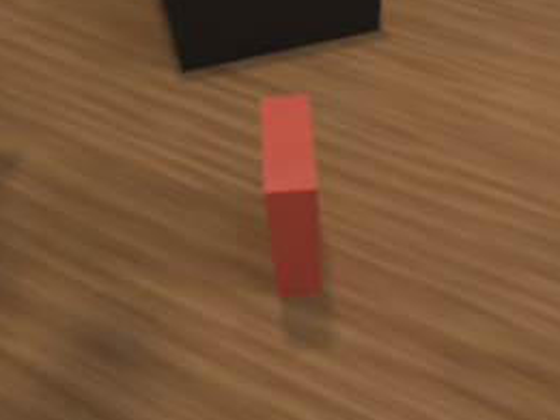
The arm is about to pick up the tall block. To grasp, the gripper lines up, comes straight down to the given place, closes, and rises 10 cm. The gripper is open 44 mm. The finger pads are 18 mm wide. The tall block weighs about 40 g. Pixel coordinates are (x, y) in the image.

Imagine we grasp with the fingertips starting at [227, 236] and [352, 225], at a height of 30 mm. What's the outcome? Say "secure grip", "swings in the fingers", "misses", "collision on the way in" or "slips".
secure grip
